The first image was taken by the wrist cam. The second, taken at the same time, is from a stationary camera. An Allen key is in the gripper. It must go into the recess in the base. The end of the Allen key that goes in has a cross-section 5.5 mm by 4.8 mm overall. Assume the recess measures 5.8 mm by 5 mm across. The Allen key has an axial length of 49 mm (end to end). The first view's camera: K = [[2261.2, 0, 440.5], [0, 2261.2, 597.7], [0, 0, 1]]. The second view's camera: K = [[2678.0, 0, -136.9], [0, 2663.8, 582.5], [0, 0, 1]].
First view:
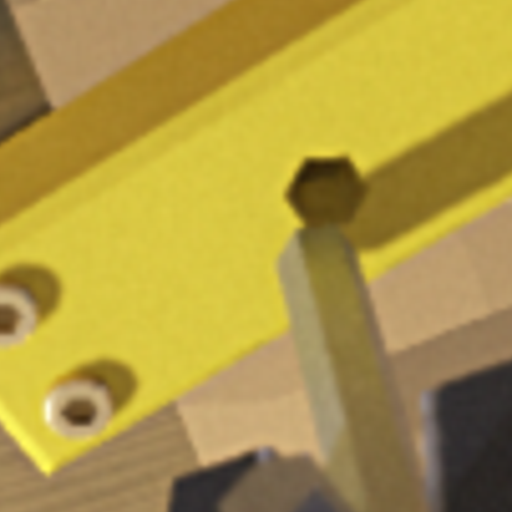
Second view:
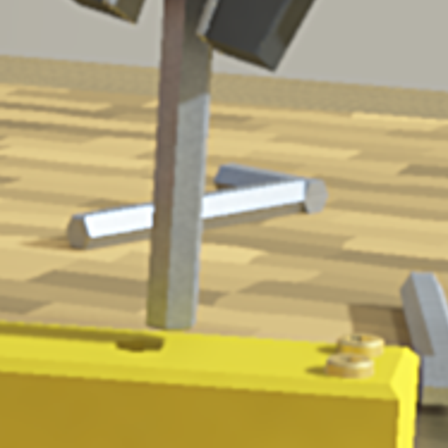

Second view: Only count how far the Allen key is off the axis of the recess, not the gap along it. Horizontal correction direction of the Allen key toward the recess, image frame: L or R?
L
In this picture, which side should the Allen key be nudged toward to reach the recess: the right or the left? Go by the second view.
It should be nudged toward the left.
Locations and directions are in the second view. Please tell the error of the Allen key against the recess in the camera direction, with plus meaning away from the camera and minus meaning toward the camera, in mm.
+2.3 mm
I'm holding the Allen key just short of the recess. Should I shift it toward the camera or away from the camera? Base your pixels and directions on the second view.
I should shift it toward the camera.
